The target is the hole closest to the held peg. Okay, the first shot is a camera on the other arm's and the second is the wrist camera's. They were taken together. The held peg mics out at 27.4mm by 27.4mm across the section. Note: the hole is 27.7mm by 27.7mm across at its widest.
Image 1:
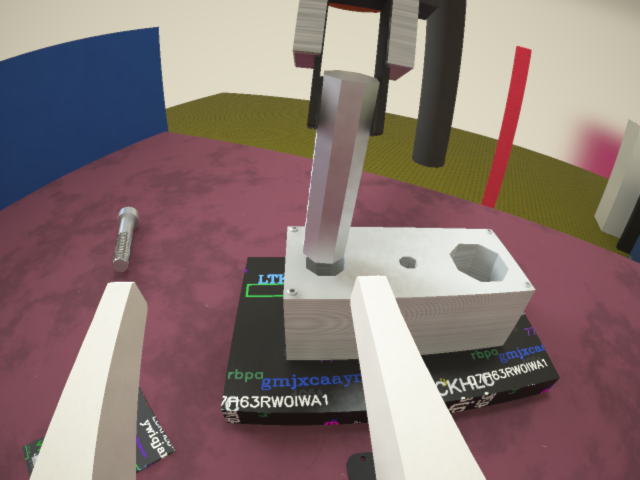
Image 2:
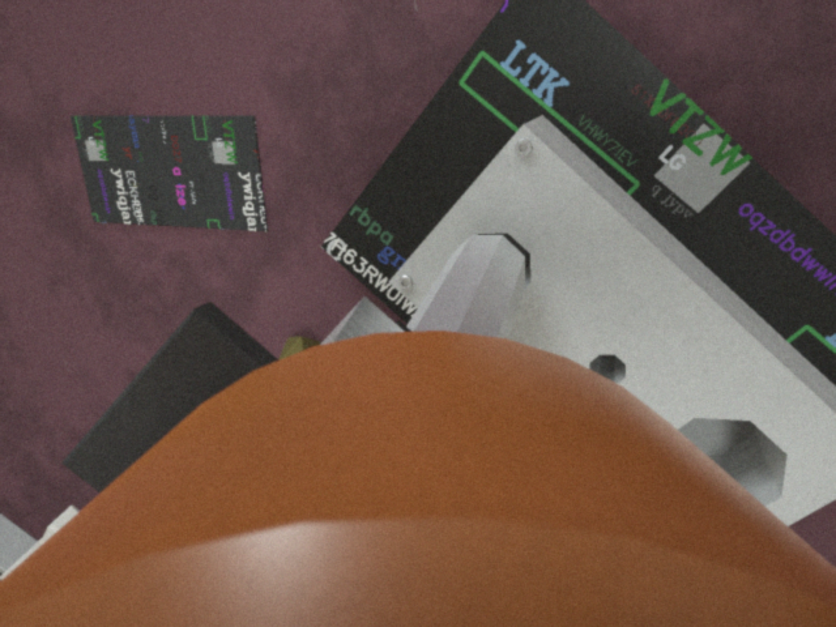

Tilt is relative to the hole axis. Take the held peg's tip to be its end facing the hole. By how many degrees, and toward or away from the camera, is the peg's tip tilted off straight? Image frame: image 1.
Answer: 4 degrees, away from the camera.
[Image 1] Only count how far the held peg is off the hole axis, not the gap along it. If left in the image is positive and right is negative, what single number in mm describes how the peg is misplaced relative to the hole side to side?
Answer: +2.2 mm
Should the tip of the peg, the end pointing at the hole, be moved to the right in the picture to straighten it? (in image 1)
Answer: Yes
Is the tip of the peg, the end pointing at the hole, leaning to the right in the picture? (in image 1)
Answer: No
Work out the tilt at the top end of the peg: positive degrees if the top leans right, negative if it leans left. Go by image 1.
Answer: +5°
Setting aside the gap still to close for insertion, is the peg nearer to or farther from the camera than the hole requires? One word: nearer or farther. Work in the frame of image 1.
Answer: farther
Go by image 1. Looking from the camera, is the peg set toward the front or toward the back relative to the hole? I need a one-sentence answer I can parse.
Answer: It is set toward the back.
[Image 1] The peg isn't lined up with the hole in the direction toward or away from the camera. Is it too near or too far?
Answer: Too far
